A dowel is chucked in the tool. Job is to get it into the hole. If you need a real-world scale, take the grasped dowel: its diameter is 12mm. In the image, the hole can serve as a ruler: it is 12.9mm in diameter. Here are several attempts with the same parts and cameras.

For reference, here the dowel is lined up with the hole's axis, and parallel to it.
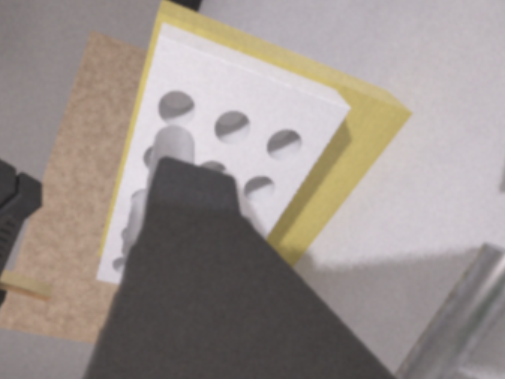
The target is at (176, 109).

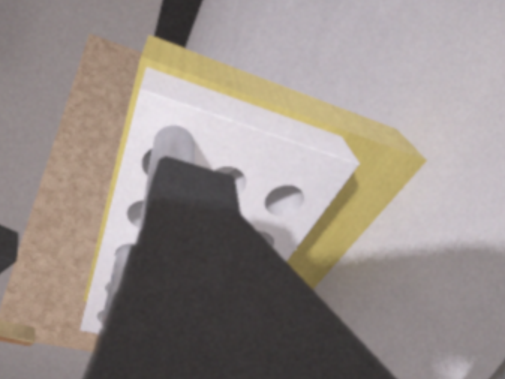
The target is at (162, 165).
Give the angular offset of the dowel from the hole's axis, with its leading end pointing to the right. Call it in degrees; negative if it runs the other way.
0
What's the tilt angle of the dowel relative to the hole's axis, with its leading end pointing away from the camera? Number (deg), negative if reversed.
0
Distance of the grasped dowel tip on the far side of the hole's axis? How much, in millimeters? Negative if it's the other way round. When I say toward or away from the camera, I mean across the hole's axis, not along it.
-7.4
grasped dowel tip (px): (174, 144)
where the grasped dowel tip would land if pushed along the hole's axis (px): (174, 144)
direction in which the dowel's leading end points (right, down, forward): [-0.01, -0.66, 0.75]

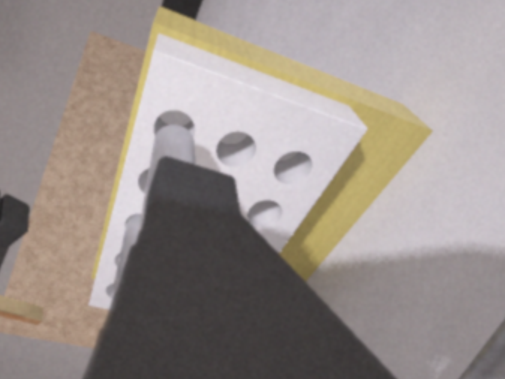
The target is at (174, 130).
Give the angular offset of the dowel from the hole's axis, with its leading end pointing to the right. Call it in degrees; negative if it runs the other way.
0
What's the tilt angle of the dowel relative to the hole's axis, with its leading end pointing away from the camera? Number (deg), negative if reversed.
0
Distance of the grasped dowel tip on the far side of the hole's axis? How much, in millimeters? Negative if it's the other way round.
0.1
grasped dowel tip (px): (174, 144)
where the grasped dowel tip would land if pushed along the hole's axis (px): (175, 130)
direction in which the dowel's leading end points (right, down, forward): [-0.01, -0.66, 0.75]

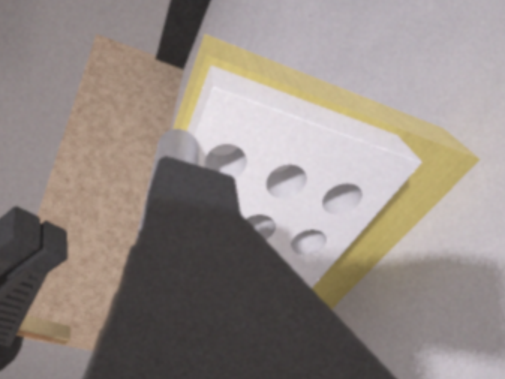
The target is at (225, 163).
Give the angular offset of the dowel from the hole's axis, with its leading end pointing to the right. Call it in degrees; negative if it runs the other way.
1
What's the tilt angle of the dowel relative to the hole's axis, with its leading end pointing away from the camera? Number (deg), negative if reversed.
2
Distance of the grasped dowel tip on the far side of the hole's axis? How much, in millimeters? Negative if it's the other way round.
-6.0
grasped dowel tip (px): (178, 148)
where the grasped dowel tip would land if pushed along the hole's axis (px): (178, 147)
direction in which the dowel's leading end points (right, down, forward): [0.02, -0.64, 0.77]
